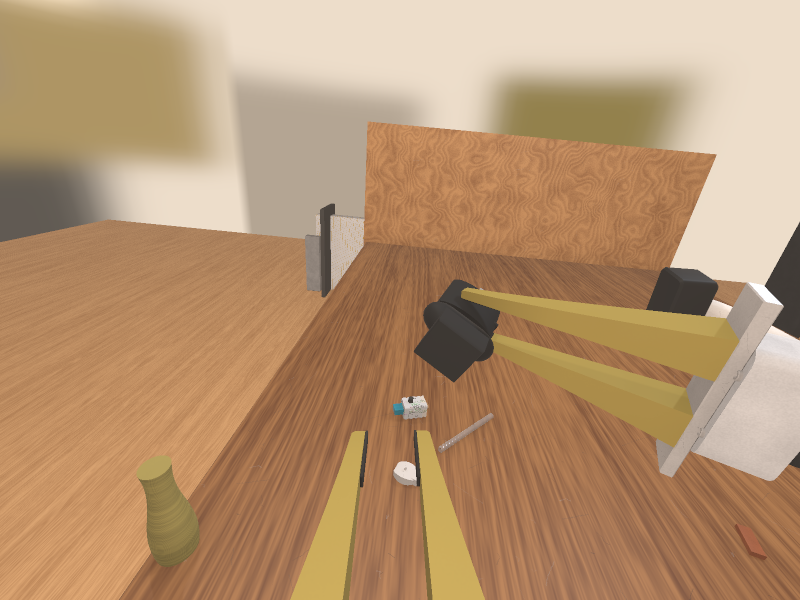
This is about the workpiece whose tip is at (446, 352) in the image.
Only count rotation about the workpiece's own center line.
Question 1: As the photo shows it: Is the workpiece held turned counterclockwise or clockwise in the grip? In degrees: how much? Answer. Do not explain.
27° clockwise
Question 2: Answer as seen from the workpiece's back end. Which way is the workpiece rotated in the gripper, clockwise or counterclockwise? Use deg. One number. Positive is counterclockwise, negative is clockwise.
27
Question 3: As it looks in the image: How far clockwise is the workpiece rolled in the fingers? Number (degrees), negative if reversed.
27
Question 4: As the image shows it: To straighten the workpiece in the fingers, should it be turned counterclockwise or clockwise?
counterclockwise
